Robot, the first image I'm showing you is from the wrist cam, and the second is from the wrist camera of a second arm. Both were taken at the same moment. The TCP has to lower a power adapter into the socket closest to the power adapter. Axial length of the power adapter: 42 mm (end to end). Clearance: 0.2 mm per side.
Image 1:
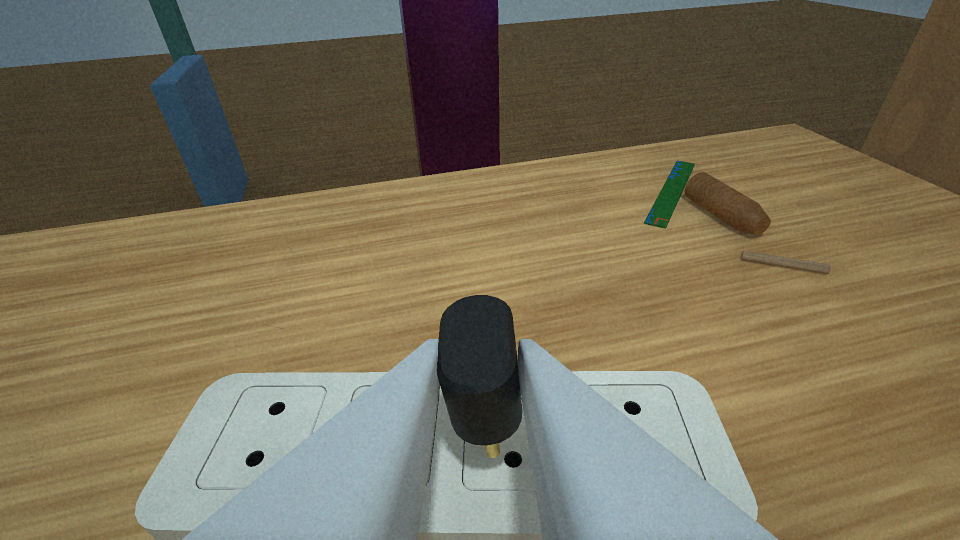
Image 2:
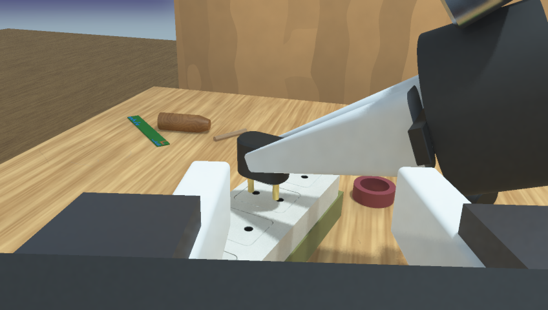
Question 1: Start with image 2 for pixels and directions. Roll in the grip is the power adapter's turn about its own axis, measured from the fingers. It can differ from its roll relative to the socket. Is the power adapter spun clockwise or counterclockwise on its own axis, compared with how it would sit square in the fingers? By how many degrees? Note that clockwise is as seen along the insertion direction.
0°

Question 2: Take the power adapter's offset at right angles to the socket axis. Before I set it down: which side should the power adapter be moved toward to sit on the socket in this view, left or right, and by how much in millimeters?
Right, 3.2 millimeters

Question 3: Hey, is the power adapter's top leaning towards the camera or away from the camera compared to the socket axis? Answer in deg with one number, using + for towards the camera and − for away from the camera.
+5

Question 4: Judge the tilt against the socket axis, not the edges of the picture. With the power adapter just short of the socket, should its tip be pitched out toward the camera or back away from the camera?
Out toward the camera

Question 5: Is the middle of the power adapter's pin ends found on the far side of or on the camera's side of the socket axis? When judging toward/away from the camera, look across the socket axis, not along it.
camera's side

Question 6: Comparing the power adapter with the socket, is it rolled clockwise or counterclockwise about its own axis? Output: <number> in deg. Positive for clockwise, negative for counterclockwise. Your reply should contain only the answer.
-1

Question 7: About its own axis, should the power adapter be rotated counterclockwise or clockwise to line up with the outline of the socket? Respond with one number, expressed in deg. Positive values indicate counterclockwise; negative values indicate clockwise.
-1
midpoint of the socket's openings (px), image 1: (512, 432)
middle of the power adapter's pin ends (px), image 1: (492, 425)
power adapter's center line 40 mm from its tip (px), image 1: (476, 341)
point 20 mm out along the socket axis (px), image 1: (512, 393)
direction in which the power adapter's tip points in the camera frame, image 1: [0.13, 0.77, 0.62]
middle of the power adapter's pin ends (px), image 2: (263, 195)
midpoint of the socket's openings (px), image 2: (267, 196)
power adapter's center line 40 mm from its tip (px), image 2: (263, 143)
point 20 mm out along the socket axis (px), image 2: (268, 170)
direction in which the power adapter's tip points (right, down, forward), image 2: [-0.02, 0.87, 0.49]
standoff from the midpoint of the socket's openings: 3.8 mm
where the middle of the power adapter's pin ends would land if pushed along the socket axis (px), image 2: (263, 200)
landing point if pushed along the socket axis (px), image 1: (492, 431)

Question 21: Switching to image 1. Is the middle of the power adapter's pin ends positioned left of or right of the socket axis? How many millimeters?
left, 6.3 mm

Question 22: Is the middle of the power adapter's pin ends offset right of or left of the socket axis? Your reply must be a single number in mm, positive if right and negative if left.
-6.3
